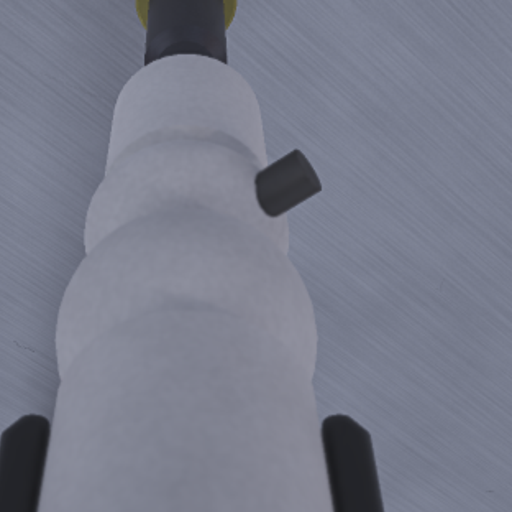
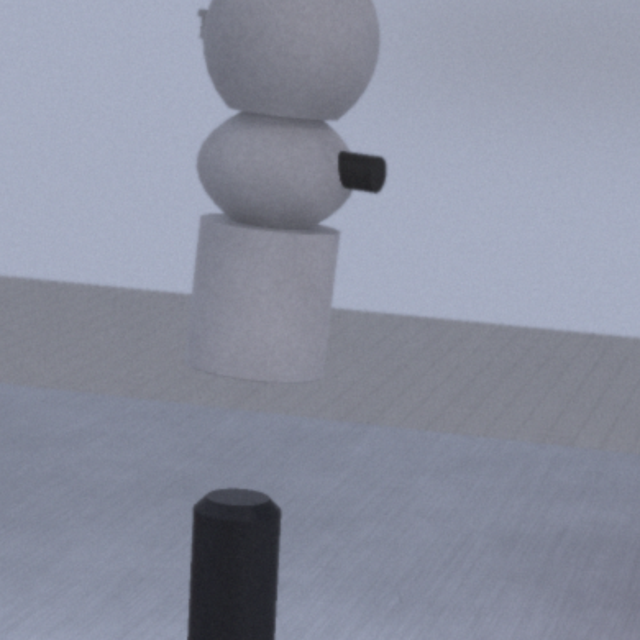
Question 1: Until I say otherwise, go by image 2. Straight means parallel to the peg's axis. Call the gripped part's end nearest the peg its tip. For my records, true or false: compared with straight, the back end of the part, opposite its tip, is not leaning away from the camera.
False

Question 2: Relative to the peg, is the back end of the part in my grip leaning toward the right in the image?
Yes

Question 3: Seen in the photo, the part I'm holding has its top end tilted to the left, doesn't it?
No

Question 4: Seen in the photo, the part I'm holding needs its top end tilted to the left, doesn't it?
Yes

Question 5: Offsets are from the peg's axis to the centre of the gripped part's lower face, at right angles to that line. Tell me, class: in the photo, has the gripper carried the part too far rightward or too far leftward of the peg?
It has carried it too far rightward.

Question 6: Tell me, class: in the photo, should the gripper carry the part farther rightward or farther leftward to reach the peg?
It should carry it farther leftward.

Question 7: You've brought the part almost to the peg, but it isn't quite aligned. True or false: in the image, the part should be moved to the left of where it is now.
True
